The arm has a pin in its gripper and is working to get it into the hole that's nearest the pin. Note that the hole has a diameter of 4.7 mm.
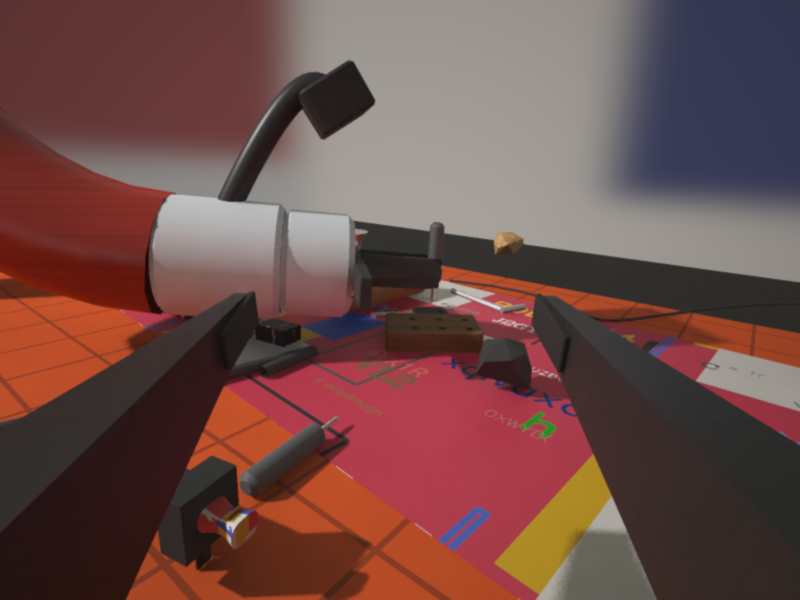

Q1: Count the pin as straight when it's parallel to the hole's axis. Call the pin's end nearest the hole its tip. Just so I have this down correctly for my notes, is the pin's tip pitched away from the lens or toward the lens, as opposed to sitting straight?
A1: Away

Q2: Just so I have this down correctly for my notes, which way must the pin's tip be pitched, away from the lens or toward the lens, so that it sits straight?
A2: Toward

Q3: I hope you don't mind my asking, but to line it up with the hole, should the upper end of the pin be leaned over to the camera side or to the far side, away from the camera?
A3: Far side

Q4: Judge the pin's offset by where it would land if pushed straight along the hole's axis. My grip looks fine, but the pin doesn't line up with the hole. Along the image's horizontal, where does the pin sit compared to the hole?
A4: To the left of it.

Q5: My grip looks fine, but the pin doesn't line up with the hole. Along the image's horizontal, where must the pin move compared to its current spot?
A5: To the right of it.
